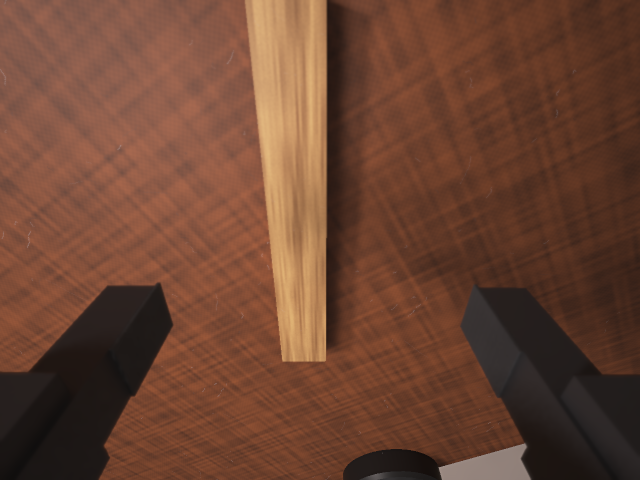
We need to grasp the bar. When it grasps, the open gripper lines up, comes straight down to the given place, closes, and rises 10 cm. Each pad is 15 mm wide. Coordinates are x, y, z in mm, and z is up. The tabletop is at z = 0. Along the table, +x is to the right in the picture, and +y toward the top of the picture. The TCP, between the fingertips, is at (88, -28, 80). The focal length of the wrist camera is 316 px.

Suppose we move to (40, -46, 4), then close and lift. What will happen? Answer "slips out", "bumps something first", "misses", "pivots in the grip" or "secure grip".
bumps something first

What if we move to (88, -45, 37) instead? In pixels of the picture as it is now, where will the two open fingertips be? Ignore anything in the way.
(219, 265) and (415, 266)

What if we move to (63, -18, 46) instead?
(128, 217) and (361, 219)

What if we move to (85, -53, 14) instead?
(227, 252) and (392, 253)

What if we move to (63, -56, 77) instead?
(115, 363) and (366, 364)

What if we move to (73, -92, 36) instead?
(204, 342) and (369, 343)

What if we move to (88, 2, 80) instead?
(134, 202) and (497, 205)

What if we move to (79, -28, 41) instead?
(186, 235) and (401, 237)

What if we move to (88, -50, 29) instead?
(226, 265) and (409, 266)
